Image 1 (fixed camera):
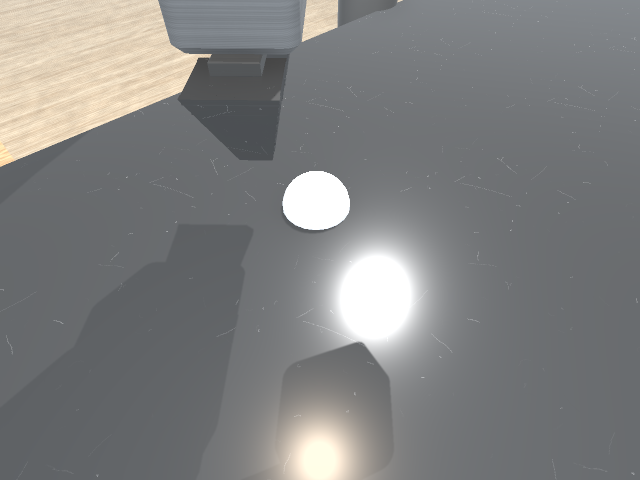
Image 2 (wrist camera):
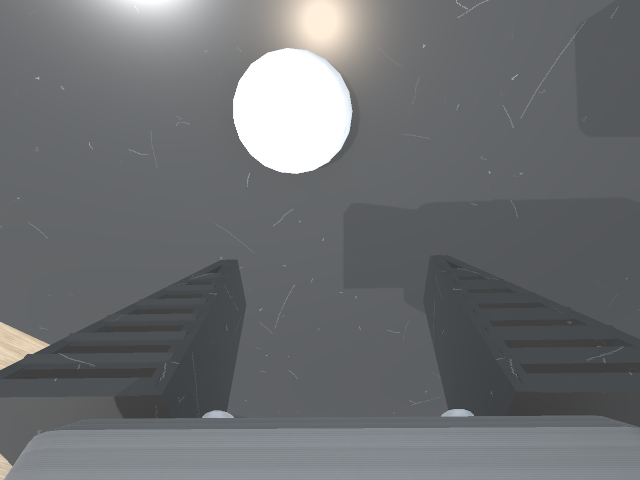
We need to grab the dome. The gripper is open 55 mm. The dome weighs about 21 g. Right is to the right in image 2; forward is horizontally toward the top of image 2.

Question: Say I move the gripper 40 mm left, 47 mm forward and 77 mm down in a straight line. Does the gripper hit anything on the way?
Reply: Yes.
